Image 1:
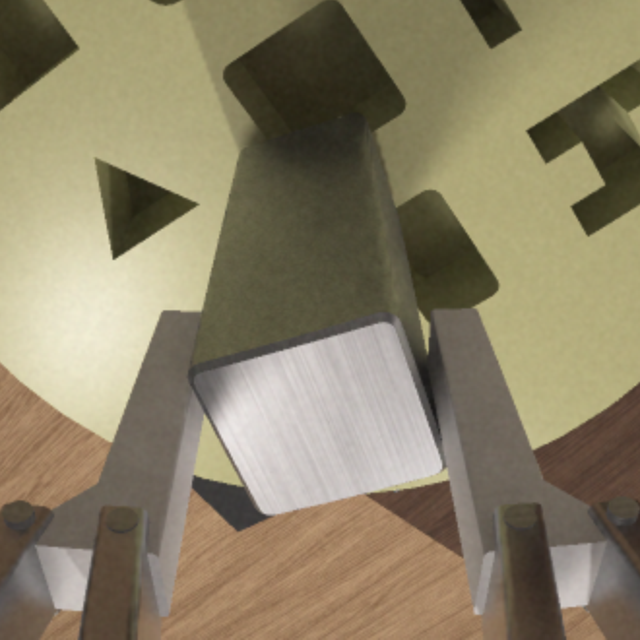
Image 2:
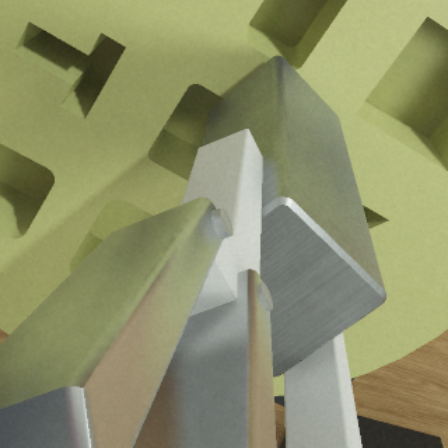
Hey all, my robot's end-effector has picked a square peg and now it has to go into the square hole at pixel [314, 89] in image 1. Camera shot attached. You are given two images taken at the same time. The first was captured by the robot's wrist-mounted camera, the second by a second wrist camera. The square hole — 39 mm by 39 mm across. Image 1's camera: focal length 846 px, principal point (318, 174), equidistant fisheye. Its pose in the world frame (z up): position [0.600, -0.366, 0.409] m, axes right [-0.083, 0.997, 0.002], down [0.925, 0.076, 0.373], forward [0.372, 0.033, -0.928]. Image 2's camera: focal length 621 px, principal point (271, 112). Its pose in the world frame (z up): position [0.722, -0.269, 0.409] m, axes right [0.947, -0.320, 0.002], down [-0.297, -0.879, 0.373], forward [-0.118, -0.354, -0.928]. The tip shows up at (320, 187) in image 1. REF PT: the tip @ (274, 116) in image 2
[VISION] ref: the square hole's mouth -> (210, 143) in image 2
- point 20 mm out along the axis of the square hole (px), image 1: (314, 111)
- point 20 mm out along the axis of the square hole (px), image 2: (205, 166)
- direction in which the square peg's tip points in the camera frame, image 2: [0.00, -0.37, 0.93]
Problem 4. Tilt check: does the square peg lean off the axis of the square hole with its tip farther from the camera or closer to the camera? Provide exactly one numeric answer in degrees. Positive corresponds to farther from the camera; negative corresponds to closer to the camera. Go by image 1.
0
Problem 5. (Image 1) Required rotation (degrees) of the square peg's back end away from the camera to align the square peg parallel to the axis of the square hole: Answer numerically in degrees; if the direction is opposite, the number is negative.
0
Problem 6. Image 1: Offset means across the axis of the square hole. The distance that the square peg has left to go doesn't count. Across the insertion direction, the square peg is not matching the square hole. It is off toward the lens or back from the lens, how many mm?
Back from the lens, 28.4 mm.
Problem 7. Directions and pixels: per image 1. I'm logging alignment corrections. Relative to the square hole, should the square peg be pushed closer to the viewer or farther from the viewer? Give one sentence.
It should be pushed closer to the viewer.
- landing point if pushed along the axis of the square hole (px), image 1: (320, 184)
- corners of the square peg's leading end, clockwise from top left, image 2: (210, 114), (277, 55), (338, 119), (271, 173)
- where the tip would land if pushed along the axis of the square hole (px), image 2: (274, 114)
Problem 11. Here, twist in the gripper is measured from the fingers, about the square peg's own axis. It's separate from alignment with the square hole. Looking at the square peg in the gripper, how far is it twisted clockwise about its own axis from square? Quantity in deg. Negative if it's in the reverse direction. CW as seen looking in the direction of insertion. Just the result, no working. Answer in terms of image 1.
-18
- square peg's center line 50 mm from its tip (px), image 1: (321, 270)
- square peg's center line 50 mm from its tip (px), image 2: (275, 177)
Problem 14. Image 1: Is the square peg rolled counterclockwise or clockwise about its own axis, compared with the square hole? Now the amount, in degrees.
clockwise, 15°
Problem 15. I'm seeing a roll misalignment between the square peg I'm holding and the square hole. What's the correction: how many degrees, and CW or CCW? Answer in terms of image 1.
15° CCW
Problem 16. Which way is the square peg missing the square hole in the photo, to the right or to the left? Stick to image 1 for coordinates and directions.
It's missing it to the right.
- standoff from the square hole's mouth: 0.24 cm
